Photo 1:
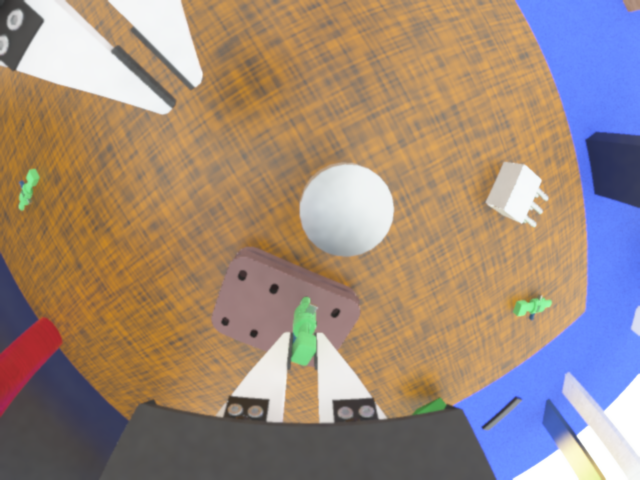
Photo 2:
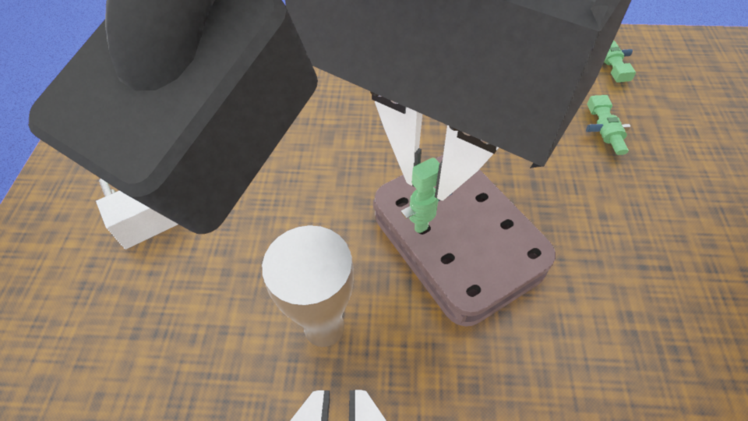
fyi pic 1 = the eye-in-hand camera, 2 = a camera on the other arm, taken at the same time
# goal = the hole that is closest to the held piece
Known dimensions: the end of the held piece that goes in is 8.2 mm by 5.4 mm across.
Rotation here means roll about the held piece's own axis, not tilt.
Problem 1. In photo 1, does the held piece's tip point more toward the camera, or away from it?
Away

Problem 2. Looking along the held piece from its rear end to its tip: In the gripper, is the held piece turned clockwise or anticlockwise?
Clockwise

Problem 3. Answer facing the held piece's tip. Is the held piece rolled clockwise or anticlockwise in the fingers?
Anticlockwise
